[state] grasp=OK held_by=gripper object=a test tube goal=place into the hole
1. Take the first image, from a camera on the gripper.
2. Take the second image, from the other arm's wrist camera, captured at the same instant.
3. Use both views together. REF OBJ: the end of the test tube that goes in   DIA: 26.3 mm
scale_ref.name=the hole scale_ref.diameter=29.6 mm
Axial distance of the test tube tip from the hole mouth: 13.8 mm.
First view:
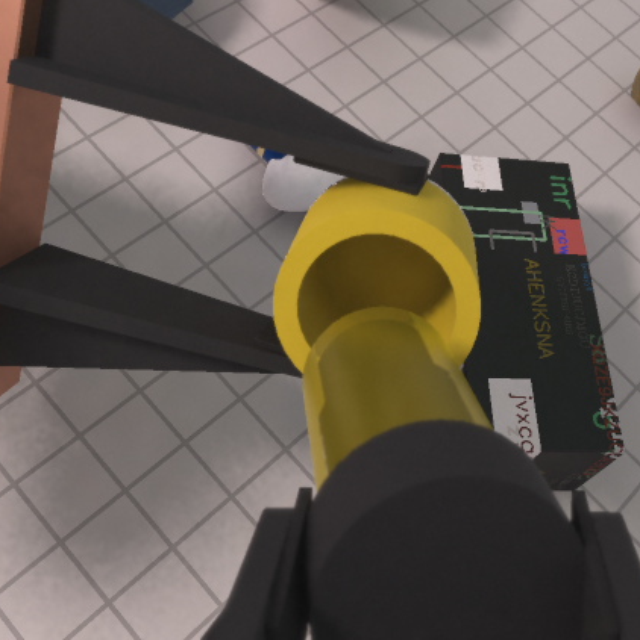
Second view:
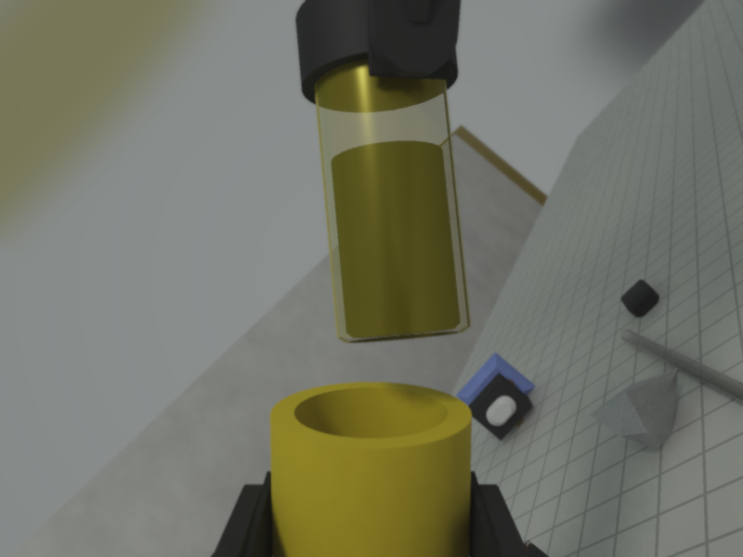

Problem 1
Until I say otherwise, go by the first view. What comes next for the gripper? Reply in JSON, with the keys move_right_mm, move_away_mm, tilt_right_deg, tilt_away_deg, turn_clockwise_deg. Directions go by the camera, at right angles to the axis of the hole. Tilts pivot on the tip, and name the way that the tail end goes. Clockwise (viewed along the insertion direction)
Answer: {"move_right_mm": -2.2, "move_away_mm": -6.7, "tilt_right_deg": -10, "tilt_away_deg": 5, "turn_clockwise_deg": 0}
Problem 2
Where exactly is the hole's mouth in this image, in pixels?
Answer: (376, 309)
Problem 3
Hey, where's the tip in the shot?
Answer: (378, 376)
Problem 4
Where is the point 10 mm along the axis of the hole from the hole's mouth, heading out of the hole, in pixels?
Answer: (372, 331)
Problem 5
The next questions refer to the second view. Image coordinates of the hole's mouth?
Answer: (370, 409)
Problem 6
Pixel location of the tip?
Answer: (404, 337)
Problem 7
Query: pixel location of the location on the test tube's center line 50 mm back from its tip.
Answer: (380, 88)
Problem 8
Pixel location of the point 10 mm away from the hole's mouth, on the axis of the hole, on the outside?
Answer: (370, 359)
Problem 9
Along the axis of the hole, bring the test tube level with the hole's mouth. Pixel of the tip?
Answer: (403, 405)
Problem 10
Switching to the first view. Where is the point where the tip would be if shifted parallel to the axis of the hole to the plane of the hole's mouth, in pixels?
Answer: (382, 344)
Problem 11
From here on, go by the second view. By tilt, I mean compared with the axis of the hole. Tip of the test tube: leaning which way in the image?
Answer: Right
